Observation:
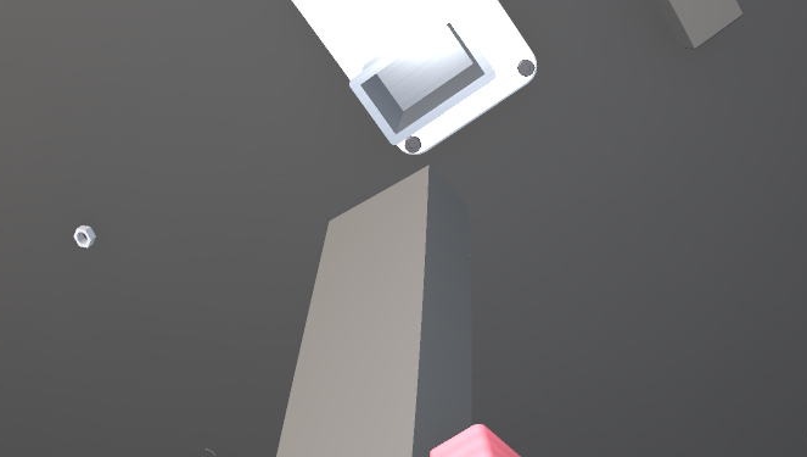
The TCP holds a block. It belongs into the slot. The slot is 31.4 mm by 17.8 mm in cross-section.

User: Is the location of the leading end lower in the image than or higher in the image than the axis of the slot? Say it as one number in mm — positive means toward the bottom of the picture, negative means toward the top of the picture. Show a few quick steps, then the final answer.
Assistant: Leading end at (397, 211), slot at (422, 79)
Gap along the axis ≈ 43.7 mm
Pushed straight in, it lands at (406, 161)
Its miss has a component of 82.9 px toward the bottom of the picture
Scale that way ≈ 3.4 px/mm
Offset = 82.9 / 3.4 = 24.4 mm
Answer: +24.4

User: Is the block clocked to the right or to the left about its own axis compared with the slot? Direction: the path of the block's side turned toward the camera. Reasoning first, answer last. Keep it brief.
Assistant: Across its leading end, its midline runs from (353, 234) to (445, 185)
Matched to the slot, that would run from (351, 233) to (447, 187)
So it's rolled about 2° to the left
Answer: Left

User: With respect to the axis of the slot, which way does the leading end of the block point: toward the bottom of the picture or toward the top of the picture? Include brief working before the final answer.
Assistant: Leading end at (397, 211)
50 mm back along its center line: (372, 430)
If it were straight, that would be at (372, 340)
The difference has a component of 108.4 px toward the bottom of the picture
At about 5.26 px/mm, that's 108.4 / 5.26 = 20.6 mm
Its back end leans asin(20.6 / 50) = 24° that way, so its leading end points toward the top of the picture
Answer: Up

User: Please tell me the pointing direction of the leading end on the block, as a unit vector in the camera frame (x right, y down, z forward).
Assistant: [0.12, -0.63, 0.77]
